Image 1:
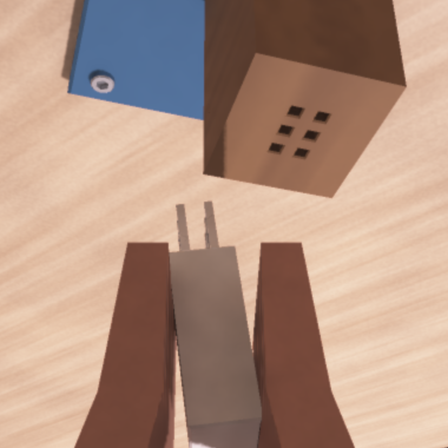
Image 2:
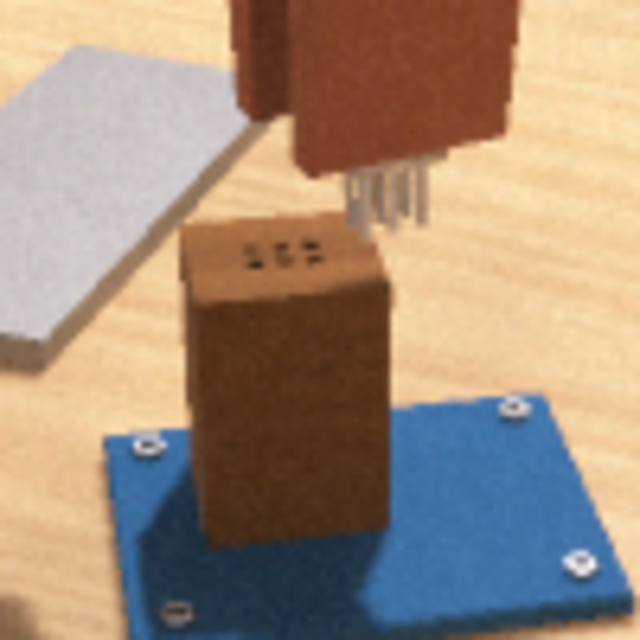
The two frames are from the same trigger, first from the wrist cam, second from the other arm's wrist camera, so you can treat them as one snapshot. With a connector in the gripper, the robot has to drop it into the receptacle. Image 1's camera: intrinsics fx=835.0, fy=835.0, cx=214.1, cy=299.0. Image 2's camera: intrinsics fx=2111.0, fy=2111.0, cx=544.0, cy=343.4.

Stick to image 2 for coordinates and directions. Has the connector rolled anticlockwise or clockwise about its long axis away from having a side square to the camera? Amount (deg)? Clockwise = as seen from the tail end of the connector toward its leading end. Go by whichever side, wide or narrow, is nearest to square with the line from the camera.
Unclear from this view: somewhere between 21° anticlockwise and 62° anticlockwise. A closer look or another angle would help.
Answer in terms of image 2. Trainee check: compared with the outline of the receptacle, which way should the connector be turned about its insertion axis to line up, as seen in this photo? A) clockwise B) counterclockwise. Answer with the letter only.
A
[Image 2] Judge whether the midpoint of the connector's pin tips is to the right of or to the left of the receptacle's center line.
Right
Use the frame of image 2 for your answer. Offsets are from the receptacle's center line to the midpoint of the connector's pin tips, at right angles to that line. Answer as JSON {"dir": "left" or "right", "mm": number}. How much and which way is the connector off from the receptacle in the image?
{"dir": "right", "mm": 12}
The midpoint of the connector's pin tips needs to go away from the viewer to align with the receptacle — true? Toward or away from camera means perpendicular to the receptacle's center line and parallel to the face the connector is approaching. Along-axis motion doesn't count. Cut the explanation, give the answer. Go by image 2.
Yes
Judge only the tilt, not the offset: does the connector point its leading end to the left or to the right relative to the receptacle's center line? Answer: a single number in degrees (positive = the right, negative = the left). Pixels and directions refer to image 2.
1
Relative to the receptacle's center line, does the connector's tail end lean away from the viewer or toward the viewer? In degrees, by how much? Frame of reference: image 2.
Away, 7°
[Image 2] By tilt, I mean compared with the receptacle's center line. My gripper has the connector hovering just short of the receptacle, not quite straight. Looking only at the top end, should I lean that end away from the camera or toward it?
Toward the camera.
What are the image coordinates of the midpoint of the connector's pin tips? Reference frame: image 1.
(194, 220)
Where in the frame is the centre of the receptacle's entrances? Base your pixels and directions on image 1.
(298, 133)
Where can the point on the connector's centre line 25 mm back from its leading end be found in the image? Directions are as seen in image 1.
(219, 401)
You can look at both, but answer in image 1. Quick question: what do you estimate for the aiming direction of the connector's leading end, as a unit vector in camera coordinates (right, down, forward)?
[-0.13, -0.87, 0.48]
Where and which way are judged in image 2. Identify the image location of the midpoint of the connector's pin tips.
(386, 226)
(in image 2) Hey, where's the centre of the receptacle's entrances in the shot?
(282, 254)
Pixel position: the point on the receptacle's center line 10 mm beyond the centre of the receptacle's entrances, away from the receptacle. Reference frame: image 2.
(281, 178)
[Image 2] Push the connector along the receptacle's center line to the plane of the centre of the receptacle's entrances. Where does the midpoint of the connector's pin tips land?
(385, 293)
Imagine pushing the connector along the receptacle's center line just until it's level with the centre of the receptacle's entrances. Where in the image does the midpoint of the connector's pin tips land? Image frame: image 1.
(195, 168)
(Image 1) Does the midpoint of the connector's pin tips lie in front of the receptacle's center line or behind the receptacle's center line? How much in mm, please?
Behind, 6 mm
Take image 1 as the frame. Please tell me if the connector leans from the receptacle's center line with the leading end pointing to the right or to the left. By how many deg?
Left, 7°
